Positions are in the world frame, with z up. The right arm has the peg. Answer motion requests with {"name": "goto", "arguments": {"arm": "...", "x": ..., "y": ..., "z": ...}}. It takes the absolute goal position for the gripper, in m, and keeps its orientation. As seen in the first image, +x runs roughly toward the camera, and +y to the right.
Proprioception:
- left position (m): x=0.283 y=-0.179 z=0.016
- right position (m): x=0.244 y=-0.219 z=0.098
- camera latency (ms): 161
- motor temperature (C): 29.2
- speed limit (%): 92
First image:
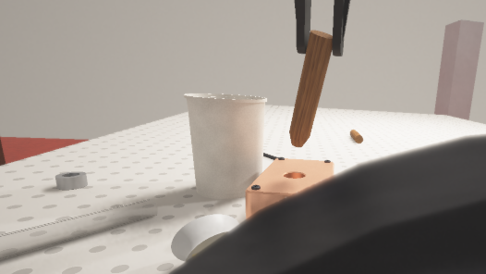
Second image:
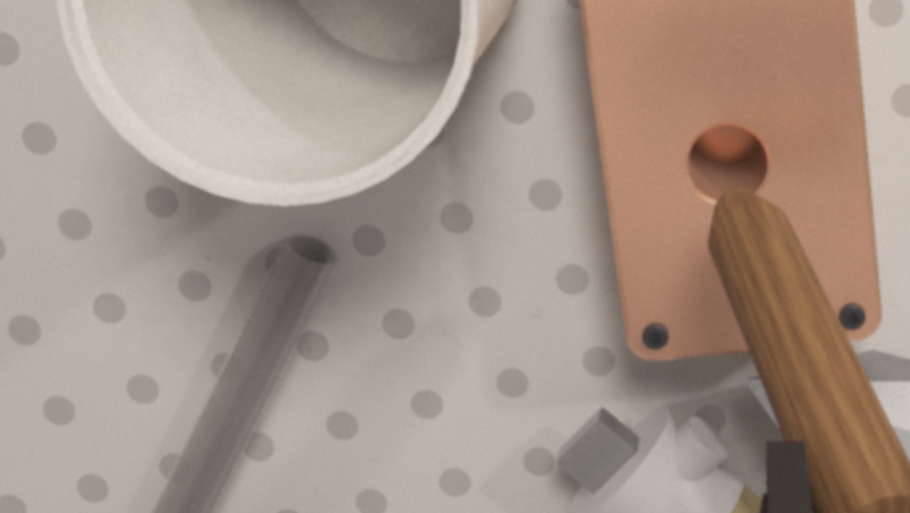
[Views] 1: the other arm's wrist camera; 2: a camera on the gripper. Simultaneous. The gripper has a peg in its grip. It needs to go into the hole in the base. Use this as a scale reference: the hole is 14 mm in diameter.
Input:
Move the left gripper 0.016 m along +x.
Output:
{"name": "goto", "arguments": {"arm": "left", "x": 0.299, "y": -0.179, "z": 0.016}}
